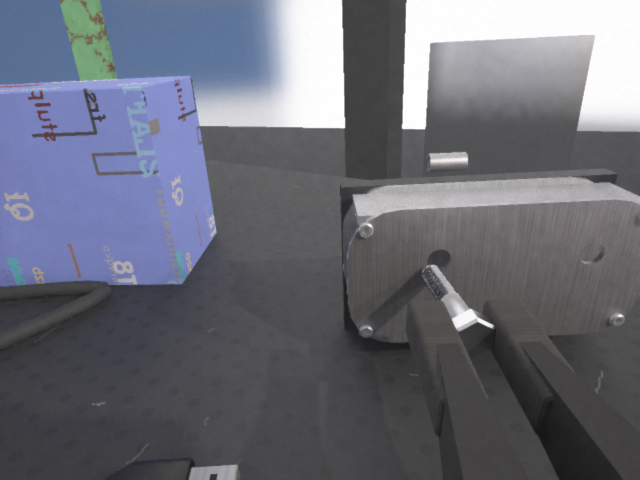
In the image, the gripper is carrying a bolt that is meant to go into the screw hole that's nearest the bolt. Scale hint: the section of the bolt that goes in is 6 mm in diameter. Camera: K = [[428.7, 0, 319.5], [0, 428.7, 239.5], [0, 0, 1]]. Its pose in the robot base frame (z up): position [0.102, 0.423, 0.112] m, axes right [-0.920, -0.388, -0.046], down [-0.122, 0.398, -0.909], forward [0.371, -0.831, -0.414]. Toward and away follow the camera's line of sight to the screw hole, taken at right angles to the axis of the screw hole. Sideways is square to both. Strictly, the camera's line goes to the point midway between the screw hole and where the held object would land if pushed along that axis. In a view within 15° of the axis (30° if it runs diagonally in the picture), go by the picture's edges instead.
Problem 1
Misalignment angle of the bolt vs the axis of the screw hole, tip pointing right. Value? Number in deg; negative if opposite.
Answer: -4
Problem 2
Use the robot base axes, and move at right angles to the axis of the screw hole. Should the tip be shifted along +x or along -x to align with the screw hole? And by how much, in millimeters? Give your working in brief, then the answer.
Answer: Move right ≈ 4.1 mm, along [-0.81, -0.35, 0.47]
Move to the far side ≈ -1.9 mm, along [-0.43, -0.19, -0.88]
x: 4.1 × -0.81 + -1.9 × -0.43 = -2.5 mm
Answer: 2.5 mm -x
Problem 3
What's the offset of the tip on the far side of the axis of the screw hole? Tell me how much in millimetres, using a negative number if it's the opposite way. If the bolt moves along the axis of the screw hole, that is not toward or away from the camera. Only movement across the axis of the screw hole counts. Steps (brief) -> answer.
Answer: Tip at [430, 273], screw hole at [439, 260]
Gap along the axis ≈ 1.2 mm
Pushed straight in, it lands at [429, 271]
Its miss has a component of 5.4 px to the far side
Scale that way ≈ 2.84 px/mm
Offset = 5.4 / 2.84 = 1.9 mm
Answer: 1.9
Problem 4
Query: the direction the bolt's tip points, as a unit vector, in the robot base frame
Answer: [0.44, -0.90, -0.06]
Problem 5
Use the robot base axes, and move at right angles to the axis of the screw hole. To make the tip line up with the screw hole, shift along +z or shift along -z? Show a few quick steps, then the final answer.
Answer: Move right ≈ 4.1 mm, along [-0.81, -0.35, 0.47]
Move to the far side ≈ -1.9 mm, along [-0.43, -0.19, -0.88]
z: 4.1 × 0.47 + -1.9 × -0.88 = 3.6 mm
Answer: +z
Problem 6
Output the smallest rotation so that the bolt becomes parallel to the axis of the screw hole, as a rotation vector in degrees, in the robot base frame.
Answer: [-3, -1, -2]
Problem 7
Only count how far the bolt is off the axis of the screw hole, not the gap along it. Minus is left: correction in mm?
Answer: 4.1 mm
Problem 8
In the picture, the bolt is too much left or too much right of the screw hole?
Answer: Too much left
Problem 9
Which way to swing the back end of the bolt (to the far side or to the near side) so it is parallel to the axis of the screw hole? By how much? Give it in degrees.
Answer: 2 degrees to the far side
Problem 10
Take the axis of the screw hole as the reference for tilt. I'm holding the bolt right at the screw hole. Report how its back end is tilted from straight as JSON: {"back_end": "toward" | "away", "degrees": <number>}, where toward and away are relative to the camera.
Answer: {"back_end": "toward", "degrees": 2}
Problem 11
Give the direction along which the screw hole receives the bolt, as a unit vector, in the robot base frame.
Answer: [0.40, -0.92, 0.00]
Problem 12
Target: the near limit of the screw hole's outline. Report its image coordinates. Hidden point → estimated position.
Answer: [434, 251]
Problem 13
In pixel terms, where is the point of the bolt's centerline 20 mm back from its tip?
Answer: [453, 306]
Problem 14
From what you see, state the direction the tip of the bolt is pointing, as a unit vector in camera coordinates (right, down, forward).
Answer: [-0.05, -0.35, 0.93]
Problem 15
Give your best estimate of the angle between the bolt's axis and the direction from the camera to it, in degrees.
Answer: 30
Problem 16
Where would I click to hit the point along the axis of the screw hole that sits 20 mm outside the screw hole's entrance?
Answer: [460, 295]
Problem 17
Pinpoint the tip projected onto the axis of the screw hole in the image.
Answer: [440, 262]
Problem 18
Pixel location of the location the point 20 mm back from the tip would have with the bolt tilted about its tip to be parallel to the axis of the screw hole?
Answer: [450, 310]
